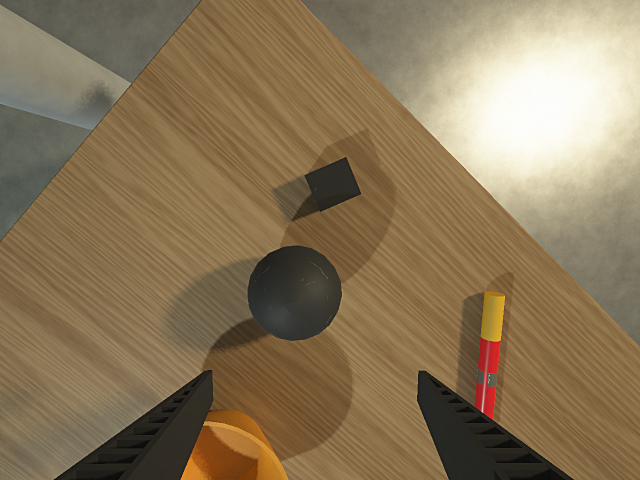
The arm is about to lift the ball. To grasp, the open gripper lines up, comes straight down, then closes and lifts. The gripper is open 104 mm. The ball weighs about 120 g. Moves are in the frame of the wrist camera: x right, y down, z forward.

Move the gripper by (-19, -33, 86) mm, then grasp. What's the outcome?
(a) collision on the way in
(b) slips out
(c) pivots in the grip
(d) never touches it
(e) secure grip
e

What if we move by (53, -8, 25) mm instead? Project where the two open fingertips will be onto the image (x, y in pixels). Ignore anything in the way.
(317, 353) and (495, 353)

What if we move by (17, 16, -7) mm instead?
(242, 424) and (456, 424)

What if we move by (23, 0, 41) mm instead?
(269, 357) and (435, 357)

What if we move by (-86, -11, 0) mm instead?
(42, 364) and (247, 364)
